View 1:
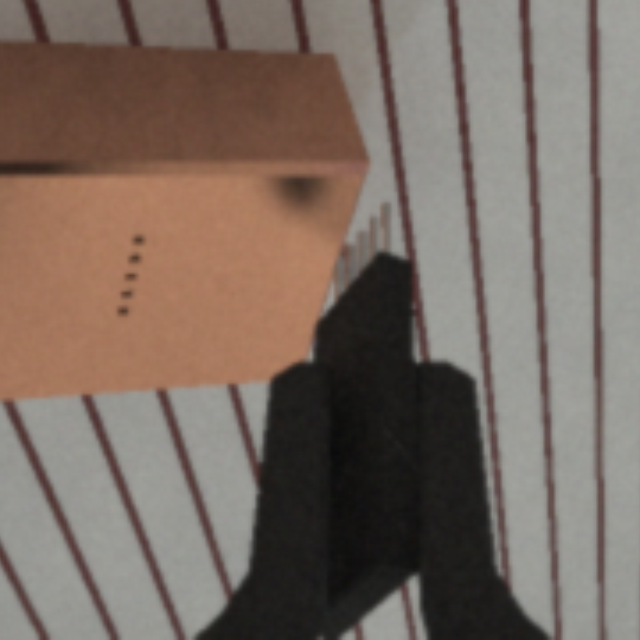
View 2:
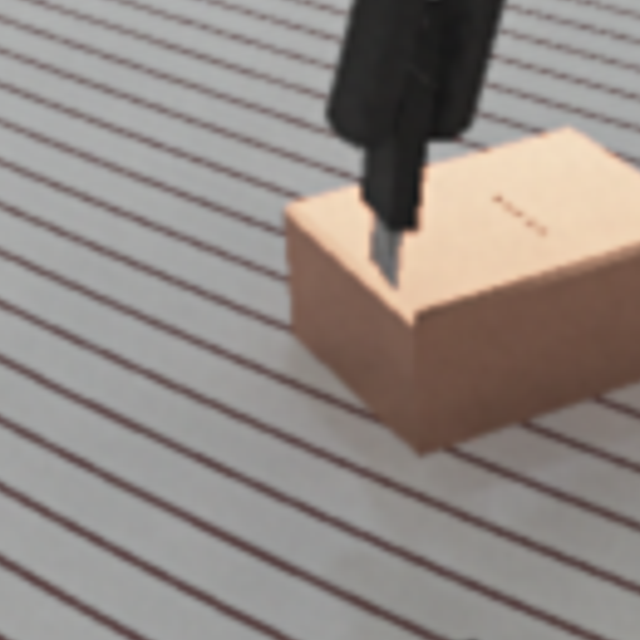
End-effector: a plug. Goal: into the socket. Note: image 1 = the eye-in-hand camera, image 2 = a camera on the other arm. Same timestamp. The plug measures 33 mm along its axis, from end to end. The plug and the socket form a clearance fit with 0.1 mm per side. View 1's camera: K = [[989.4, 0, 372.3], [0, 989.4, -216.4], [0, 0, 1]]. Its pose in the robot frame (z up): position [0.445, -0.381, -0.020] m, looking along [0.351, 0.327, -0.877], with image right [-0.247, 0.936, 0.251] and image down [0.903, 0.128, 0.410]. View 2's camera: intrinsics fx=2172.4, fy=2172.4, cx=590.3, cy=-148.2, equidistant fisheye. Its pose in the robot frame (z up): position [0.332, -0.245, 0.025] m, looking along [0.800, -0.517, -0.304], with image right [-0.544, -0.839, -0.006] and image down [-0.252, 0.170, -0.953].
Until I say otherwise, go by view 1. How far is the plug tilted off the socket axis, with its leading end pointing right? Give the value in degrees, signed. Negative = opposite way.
14.7
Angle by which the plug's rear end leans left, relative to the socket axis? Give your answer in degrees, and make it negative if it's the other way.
14.7
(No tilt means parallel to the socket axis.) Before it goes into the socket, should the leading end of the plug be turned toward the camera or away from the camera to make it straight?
away
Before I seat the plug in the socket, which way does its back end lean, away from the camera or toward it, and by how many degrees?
Away from the camera, by 3.1 degrees.
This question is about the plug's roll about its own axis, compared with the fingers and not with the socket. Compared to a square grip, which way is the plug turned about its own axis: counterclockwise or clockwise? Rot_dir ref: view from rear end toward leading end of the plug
Clockwise
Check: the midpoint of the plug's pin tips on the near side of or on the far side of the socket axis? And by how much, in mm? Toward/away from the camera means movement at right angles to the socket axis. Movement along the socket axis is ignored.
0.3 mm to the near side
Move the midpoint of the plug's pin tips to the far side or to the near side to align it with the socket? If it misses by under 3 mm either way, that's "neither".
neither
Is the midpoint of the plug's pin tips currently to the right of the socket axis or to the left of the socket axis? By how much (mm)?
24.4 mm right
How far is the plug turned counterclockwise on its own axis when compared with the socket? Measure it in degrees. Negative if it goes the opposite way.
-13.9
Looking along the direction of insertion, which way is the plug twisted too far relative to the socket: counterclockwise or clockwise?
clockwise
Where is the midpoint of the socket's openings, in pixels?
[131, 277]
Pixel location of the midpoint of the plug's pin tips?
[362, 232]
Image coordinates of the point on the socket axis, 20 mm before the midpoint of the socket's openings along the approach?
[139, 473]
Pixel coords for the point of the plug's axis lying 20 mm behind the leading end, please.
[360, 429]
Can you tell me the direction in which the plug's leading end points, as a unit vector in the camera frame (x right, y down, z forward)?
[0.00, -0.48, 0.88]
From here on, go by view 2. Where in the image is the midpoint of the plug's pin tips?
[382, 274]
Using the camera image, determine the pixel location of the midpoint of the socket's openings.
[520, 214]
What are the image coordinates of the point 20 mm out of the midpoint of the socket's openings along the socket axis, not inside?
[517, 62]
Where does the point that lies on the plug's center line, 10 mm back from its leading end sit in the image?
[390, 189]
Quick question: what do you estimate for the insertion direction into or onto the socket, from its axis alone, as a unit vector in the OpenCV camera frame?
[0.01, 0.95, 0.30]
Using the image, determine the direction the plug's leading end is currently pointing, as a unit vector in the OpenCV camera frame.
[-0.11, 0.99, 0.07]
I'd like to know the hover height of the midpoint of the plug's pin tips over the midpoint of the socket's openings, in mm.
2.1
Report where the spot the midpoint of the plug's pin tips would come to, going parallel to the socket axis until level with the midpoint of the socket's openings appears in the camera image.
[383, 291]
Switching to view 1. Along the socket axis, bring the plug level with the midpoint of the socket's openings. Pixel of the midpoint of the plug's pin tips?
[357, 216]
